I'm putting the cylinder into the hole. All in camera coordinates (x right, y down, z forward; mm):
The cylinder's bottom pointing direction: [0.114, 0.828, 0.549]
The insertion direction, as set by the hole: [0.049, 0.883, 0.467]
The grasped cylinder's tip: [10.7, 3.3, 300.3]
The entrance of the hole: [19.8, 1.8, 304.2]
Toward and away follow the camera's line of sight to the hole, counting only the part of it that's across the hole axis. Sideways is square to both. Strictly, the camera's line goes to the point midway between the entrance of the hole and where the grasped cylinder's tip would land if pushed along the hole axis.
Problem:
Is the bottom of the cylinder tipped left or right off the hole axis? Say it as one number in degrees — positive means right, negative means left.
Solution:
+4

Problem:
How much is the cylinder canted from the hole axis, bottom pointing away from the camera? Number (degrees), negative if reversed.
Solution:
+6

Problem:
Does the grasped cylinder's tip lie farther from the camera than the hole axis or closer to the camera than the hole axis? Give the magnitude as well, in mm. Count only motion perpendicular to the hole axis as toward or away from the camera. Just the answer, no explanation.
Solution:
closer, 4 mm

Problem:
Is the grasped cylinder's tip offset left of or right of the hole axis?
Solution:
left
